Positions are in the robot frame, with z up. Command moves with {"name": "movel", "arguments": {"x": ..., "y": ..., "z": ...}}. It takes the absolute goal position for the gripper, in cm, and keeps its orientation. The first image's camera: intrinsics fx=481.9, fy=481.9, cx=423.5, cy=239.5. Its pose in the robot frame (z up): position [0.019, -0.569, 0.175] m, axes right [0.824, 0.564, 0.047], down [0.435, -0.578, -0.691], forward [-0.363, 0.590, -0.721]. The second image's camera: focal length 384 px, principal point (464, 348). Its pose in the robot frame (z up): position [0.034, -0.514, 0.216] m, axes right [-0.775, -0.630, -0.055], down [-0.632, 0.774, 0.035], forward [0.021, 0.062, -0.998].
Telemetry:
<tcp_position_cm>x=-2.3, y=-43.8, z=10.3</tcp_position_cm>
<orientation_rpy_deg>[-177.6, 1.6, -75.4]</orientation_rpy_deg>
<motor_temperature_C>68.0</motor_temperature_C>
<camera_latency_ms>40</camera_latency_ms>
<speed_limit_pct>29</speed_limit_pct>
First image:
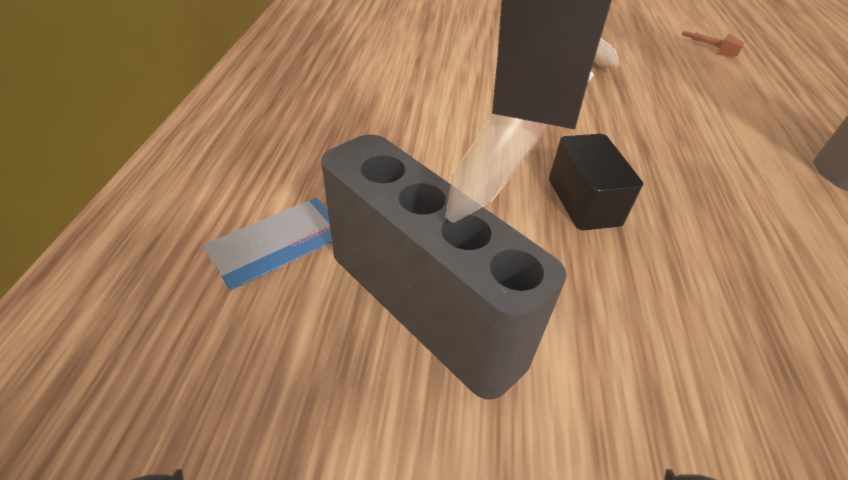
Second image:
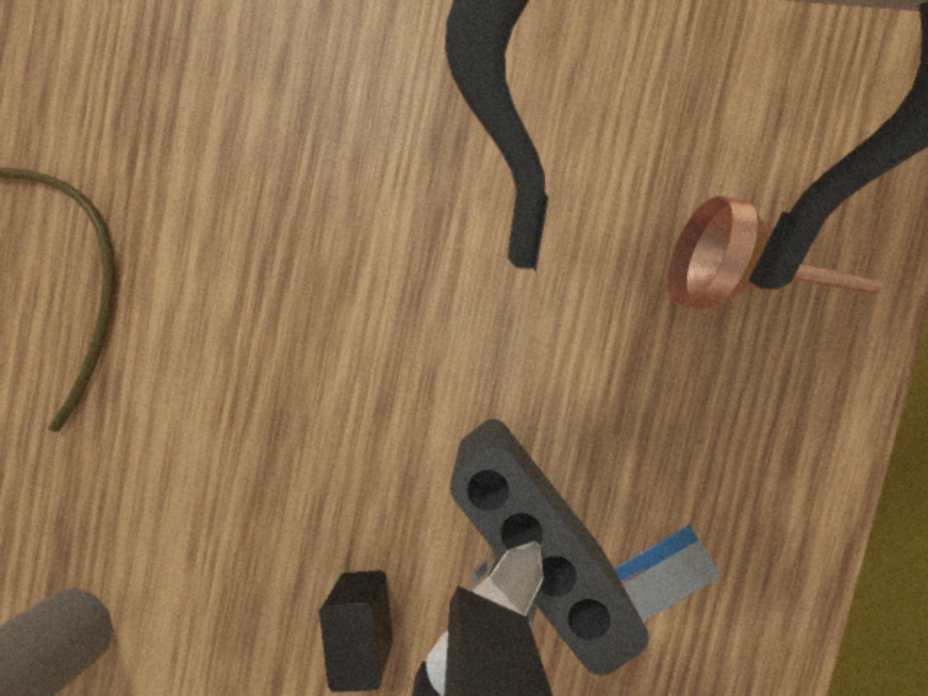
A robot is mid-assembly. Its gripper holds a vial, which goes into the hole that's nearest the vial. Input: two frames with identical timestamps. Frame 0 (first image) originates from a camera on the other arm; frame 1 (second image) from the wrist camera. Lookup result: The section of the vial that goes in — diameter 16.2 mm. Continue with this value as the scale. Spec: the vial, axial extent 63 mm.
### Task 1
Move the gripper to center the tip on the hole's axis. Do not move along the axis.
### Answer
{"name": "movel", "arguments": {"x": -1.6, "y": -43.7, "z": 10.3}}
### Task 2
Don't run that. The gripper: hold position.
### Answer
{"name": "movel", "arguments": {"x": -2.3, "y": -43.8, "z": 10.3}}
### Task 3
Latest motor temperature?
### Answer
68.0 C
